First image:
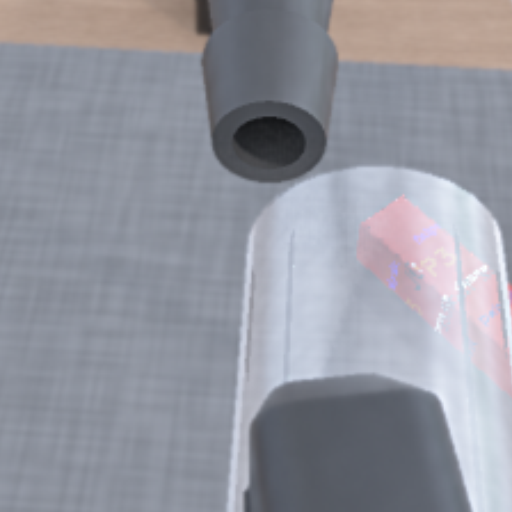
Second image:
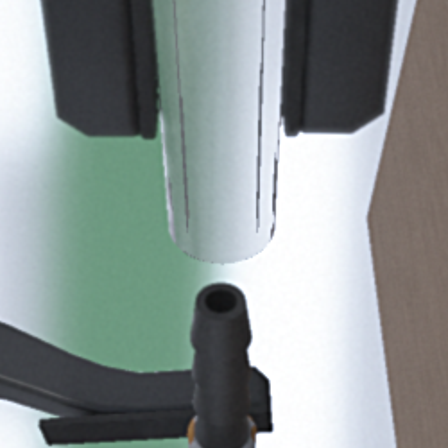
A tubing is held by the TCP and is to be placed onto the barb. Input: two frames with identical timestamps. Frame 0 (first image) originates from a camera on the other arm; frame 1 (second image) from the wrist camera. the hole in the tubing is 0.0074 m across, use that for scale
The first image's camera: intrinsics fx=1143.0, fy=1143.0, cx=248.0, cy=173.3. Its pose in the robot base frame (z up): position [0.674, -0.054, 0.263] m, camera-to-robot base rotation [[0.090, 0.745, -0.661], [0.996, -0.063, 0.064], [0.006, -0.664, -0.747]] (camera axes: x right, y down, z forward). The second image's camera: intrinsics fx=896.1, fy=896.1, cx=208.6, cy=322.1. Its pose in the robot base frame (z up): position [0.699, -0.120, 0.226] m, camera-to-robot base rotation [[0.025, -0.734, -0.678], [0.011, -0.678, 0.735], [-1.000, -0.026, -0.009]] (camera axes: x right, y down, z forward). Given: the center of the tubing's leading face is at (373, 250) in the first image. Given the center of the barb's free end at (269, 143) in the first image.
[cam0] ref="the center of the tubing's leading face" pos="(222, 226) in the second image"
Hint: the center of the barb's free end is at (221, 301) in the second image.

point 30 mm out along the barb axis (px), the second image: (218, 48)
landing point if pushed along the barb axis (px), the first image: (366, 148)
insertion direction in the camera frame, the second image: [0.02, 0.65, 0.76]

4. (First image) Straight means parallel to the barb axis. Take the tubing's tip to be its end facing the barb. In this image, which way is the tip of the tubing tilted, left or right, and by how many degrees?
Right, 2 degrees
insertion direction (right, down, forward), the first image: [0.02, -0.72, 0.69]
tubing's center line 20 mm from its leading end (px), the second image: (220, 61)
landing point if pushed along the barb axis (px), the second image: (222, 269)

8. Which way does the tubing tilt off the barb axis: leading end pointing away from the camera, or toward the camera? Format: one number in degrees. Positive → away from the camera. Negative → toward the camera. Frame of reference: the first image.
0
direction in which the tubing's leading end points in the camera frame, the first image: [0.06, -0.71, 0.70]

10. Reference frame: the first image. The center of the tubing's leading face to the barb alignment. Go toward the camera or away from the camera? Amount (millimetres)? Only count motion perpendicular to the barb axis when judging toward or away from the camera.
toward, 0.5 mm
